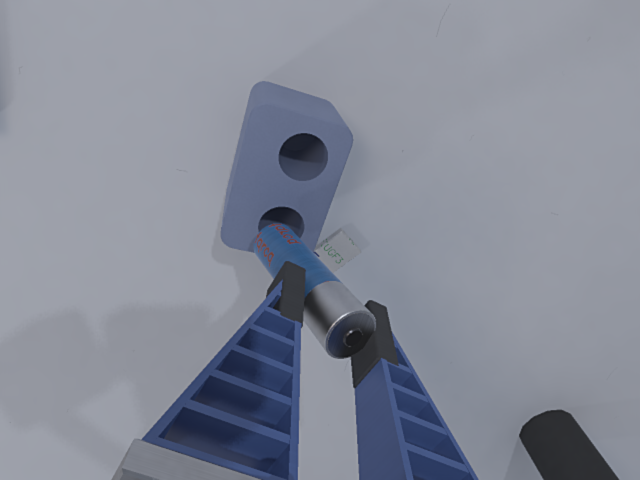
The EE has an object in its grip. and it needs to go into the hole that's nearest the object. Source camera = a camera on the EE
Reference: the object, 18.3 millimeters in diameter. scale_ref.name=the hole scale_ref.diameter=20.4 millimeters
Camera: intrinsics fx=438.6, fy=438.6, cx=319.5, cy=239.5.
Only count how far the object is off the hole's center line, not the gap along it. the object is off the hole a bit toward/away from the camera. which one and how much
away, 1.6 mm
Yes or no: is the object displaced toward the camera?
No
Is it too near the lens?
No
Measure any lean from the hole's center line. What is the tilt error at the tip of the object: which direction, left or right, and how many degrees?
Left, 19.3°
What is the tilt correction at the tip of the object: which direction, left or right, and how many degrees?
Right, 19.3°
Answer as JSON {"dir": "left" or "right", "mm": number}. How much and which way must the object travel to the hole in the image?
{"dir": "right", "mm": 3.9}
